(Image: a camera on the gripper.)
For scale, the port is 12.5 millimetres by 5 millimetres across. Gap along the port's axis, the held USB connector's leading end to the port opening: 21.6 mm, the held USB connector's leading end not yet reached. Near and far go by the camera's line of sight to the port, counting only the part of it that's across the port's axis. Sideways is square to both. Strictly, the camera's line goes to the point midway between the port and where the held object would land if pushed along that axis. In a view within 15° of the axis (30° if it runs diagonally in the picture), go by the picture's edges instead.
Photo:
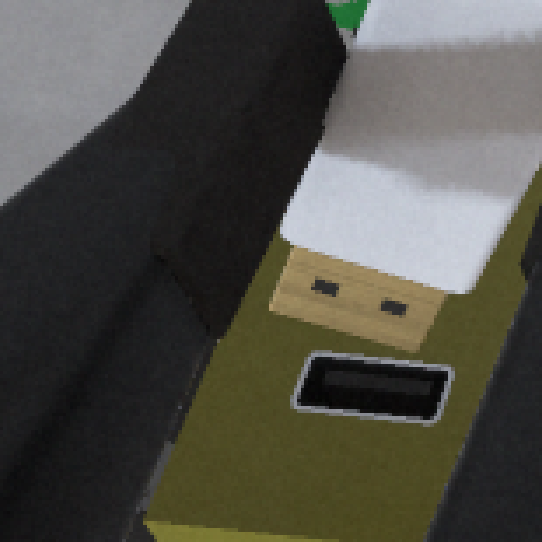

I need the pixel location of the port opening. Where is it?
(373, 387)

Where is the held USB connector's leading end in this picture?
(351, 310)

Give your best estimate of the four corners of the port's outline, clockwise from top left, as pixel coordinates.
(313, 355), (450, 370), (434, 420), (295, 404)

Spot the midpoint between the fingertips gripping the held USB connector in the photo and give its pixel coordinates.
(482, 28)

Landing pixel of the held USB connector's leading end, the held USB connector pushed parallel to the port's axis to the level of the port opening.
(392, 420)

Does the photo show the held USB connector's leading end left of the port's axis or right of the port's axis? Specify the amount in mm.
Right, 0.5 mm

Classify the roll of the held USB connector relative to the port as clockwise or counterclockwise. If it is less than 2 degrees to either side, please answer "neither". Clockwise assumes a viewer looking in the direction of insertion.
neither

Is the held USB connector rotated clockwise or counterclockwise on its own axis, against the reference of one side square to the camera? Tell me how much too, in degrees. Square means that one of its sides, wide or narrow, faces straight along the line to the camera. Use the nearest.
Counterclockwise, 3 degrees

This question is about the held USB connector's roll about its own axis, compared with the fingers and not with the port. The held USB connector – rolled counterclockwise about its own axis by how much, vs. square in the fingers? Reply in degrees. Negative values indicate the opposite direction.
2

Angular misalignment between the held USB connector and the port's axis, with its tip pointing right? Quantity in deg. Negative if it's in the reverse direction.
-21

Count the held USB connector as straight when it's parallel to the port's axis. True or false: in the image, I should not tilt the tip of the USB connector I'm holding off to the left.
True

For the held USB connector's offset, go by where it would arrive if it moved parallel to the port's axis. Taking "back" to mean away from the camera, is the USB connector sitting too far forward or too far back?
too far forward

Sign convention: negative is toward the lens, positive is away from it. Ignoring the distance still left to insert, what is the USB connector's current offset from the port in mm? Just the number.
-3.9
